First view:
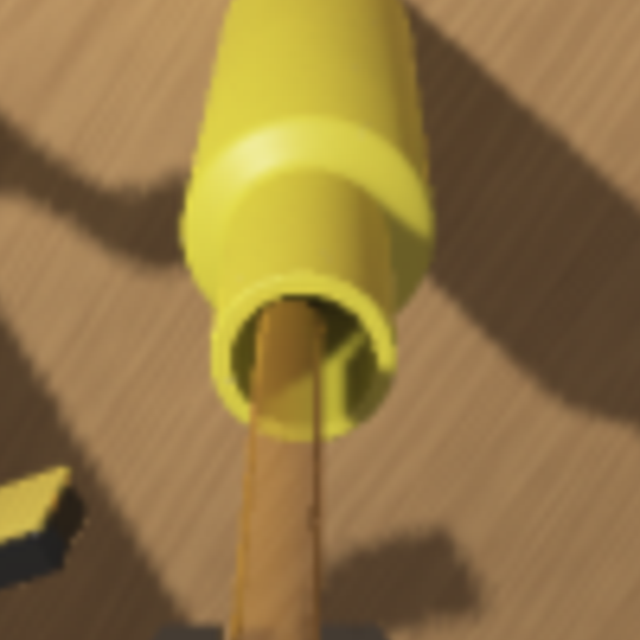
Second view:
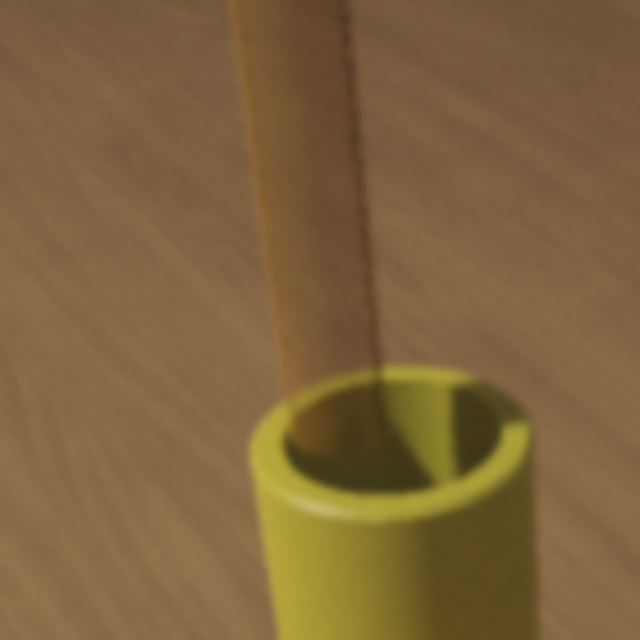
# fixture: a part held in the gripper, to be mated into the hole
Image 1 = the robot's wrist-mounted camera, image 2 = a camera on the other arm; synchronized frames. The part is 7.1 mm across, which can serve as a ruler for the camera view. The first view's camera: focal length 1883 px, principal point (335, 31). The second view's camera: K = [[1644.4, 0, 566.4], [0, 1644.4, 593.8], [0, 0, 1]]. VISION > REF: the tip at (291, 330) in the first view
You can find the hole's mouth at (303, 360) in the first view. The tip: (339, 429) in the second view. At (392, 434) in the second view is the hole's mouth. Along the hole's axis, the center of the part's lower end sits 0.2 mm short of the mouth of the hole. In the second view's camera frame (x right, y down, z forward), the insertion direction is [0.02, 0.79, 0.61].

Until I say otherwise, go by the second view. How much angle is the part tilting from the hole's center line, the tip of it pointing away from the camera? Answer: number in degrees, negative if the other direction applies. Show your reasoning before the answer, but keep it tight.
If it were straight, the part would be seen about 59° from end-on
It's seen about 59° from end-on
Its back end leans 59 - 59 = 0°
Final answer: 0
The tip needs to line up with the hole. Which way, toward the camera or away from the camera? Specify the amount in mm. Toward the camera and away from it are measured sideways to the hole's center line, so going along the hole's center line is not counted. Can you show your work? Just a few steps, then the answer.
The second view: tip at (339, 429), hole at (392, 434)
The first view: tip at (291, 330), hole at (303, 360)
Let g be the gap along the axis, d the offset away from the second view's camera, and s the offset to the right in the second view
s ≈ -3.7 mm
In the second view it looks 0.7 mm out along the axis: 0.85 g + 0.52 d + 0.01 s = 0.7
In the first view it looks -3.2 mm out along the axis: 0.45 g - 0.55 d + 0.71 s = -3.2
Solving: g = 0.2 mm, d = 1.2 mm
Final answer: toward, 1.2 mm
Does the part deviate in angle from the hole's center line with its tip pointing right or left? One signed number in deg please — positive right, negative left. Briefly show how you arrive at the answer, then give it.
Tip at (339, 429)
20 mm back along its center line: (308, 159)
If it were straight, that would be at (307, 159)
The difference has a component of 0.7 px right
At about 15.93 px/mm, that's 0.7 / 15.93 = 0.0 mm
Its back end leans asin(0.0 / 20) = 0° that way
Final answer: 0
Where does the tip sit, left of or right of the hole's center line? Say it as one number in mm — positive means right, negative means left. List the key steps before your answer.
Tip at (339, 429), hole at (392, 434)
Gap along the axis ≈ 0.2 mm
Pushed straight in, it lands at (339, 431)
Its miss has a component of 52.7 px left
Scale that way ≈ 14.25 px/mm
Offset = 52.7 / 14.25 = 3.7 mm
Final answer: -3.7
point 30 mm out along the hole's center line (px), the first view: (297, 510)
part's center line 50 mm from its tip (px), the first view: (277, 603)
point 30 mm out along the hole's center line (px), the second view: (352, 3)
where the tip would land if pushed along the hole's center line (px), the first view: (291, 329)
